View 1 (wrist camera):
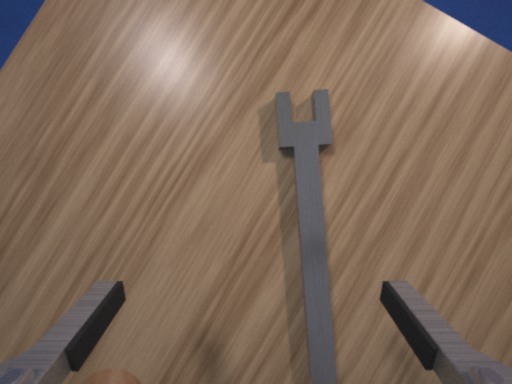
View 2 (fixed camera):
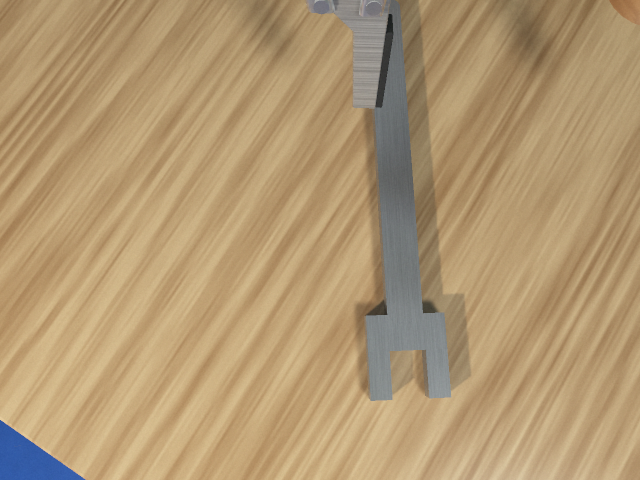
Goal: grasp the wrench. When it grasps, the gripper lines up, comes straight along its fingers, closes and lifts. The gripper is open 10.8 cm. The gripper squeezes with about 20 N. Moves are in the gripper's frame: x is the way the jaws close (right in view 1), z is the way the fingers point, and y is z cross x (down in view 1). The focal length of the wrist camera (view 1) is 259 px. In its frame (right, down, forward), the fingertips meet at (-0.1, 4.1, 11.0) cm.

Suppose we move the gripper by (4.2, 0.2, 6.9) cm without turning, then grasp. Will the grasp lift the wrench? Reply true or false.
true

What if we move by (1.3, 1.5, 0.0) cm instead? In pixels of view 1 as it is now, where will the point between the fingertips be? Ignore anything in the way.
(282, 317)

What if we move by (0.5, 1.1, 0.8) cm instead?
(263, 297)

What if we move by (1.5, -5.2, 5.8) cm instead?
(280, 146)

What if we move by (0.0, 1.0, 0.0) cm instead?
(253, 310)

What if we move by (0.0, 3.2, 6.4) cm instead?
(253, 266)

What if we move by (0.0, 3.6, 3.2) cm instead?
(253, 305)

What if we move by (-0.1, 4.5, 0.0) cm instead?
(251, 369)

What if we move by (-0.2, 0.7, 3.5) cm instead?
(250, 259)
